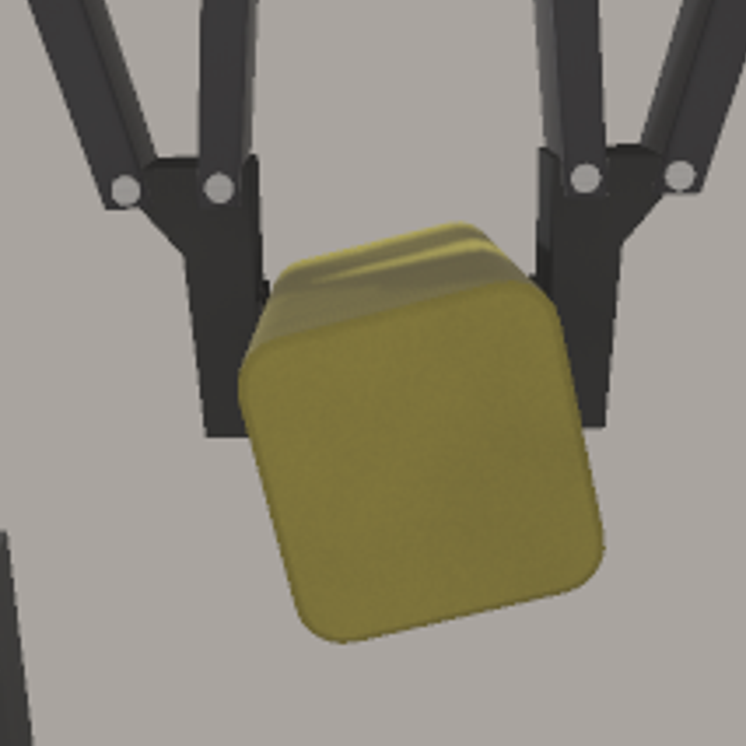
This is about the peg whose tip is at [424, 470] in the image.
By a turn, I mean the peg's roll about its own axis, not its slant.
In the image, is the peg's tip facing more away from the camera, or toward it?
Toward

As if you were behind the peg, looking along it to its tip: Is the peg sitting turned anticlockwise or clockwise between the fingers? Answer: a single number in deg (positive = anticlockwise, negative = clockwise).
-13
